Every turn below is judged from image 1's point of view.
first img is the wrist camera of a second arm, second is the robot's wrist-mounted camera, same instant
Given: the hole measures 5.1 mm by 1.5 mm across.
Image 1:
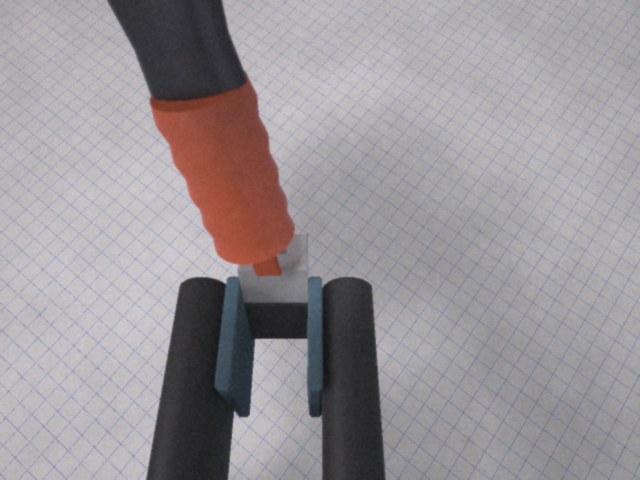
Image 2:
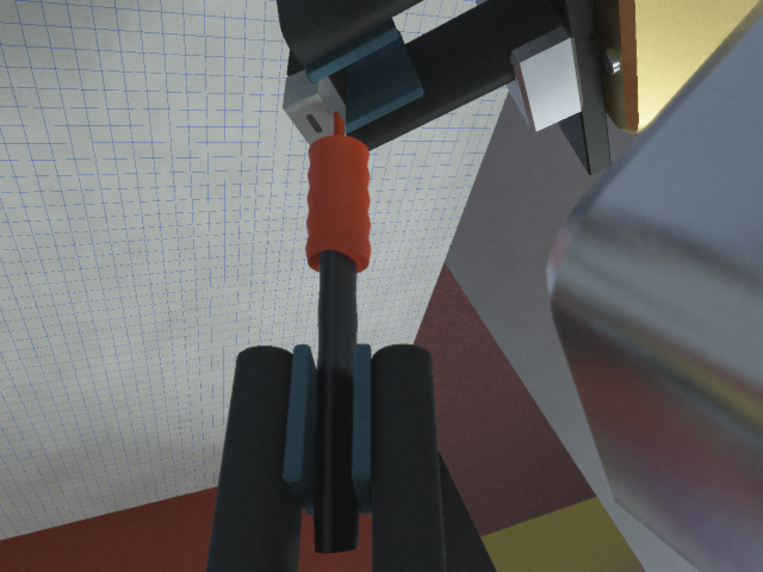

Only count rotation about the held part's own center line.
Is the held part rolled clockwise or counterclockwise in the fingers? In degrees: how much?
16° counterclockwise
